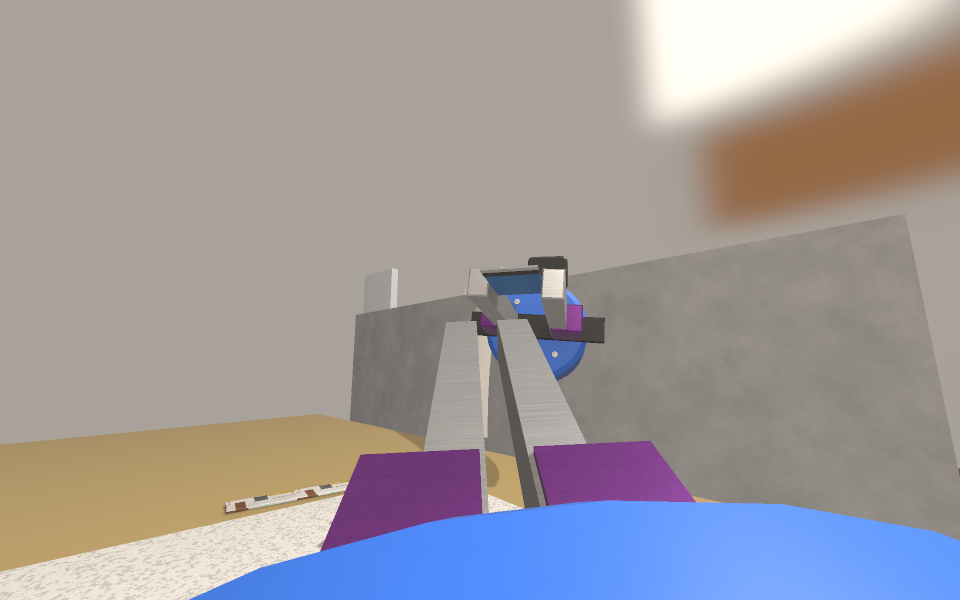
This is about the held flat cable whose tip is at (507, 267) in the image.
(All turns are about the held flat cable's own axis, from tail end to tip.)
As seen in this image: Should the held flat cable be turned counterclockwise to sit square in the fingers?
No
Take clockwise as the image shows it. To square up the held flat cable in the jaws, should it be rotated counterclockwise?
No
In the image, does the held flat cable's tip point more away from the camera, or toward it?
Toward
